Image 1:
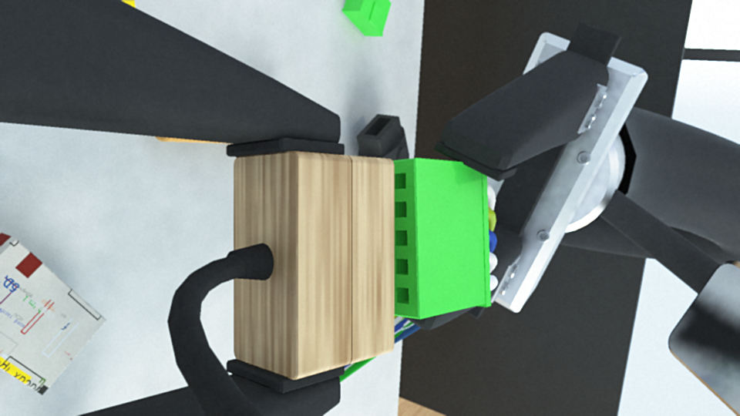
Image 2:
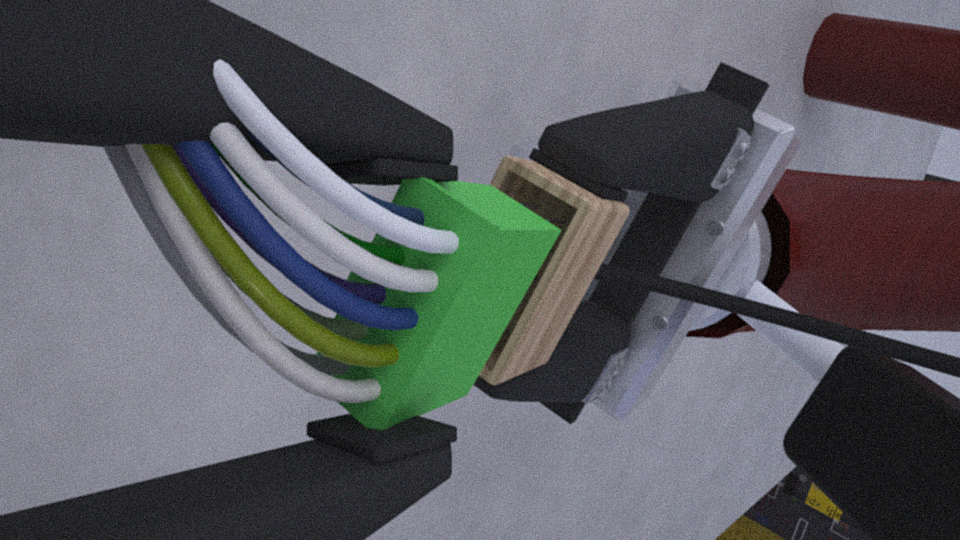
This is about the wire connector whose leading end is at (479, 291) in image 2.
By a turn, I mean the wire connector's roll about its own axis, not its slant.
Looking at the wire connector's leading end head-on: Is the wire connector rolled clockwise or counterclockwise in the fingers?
Counterclockwise
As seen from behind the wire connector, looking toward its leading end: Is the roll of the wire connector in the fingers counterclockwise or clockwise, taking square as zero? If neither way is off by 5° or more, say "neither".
Clockwise
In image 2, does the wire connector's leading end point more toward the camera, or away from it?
Away
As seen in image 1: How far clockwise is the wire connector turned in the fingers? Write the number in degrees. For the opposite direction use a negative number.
-31
